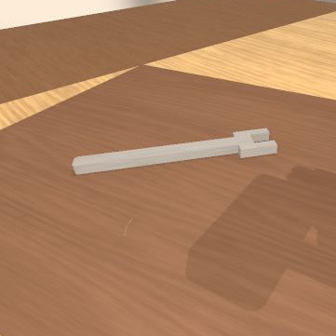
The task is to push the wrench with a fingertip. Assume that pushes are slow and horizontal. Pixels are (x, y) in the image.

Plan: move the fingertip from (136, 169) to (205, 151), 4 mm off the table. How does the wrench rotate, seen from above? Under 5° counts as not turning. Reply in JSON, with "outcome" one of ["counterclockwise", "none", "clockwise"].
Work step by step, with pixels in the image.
In the image, it goes mostly right.
The center of mass is at (186, 151).
The push's line passes through the center of mass.
Pushing right, through the center of mass, slides it with almost no turn.
Answer: {"outcome": "none"}
